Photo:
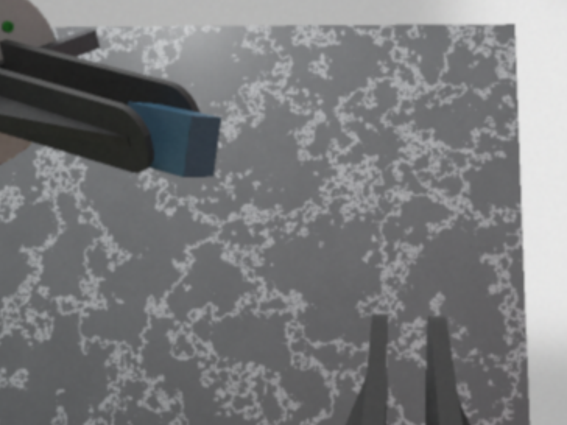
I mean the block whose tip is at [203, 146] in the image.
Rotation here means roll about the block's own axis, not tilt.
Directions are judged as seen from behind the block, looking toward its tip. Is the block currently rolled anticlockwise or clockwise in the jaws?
anticlockwise
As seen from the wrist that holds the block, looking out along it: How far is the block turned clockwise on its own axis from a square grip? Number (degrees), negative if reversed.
-24
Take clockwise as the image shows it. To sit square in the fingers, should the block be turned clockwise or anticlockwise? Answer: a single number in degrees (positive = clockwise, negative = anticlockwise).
-24
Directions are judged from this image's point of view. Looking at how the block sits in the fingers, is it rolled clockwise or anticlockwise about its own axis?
clockwise
